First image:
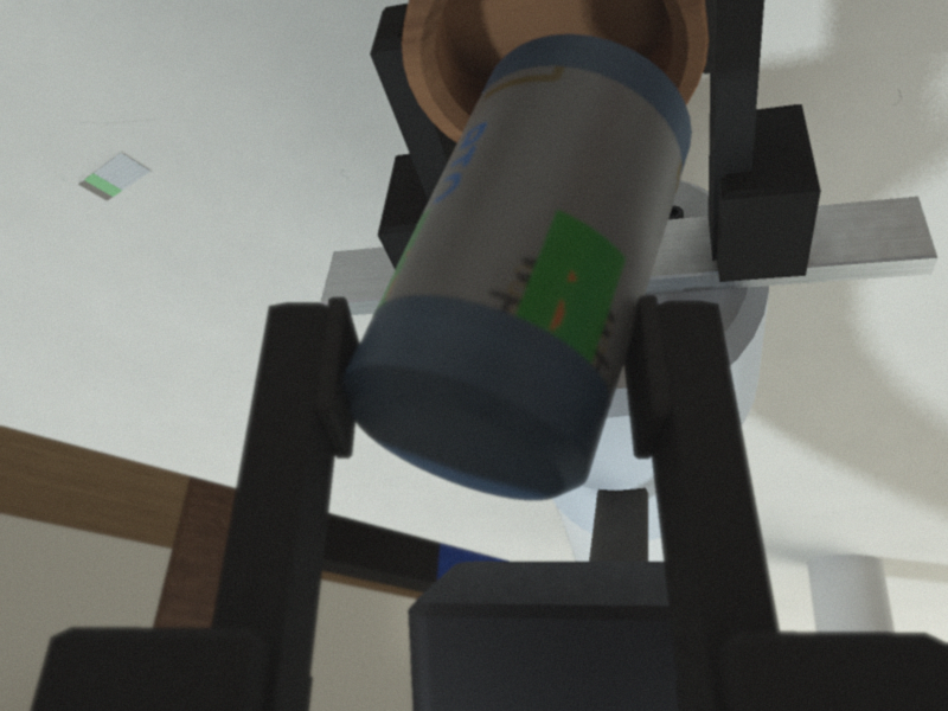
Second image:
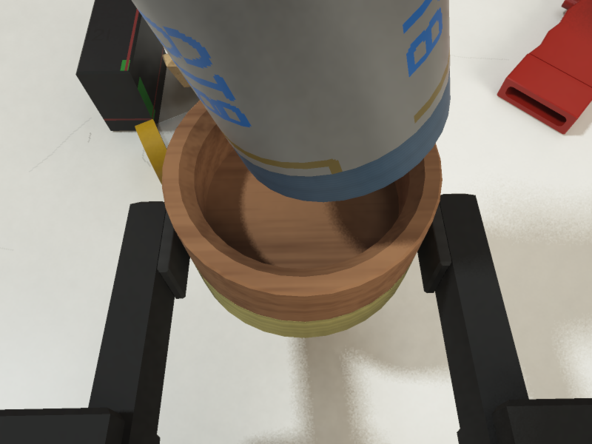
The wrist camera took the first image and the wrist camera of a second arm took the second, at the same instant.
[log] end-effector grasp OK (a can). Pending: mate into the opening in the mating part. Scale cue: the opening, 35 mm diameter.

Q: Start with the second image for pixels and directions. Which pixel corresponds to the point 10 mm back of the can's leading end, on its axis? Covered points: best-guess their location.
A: (322, 64)

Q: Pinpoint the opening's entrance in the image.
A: (301, 161)

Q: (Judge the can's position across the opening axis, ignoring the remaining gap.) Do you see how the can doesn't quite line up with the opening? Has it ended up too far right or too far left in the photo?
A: It's ended up too far right.

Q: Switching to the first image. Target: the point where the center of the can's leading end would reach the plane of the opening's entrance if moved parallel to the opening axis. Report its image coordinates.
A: (589, 62)

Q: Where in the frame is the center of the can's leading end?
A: (588, 114)

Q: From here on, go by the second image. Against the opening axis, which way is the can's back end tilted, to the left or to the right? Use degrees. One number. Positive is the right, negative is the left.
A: -16

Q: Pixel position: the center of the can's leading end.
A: (340, 117)

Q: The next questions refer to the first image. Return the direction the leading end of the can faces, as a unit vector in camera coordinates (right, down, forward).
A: [0.34, -0.84, 0.42]

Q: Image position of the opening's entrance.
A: (551, 66)

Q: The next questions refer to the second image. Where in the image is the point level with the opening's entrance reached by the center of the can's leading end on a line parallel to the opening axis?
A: (336, 162)

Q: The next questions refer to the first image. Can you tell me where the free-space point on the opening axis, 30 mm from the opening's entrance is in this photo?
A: (543, 224)

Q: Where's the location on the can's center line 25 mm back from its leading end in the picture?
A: (533, 255)

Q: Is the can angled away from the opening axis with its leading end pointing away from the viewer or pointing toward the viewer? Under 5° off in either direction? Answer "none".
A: none

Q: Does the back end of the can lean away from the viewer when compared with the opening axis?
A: yes

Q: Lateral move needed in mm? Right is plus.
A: -5.6 mm

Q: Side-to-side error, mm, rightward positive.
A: 5.6 mm
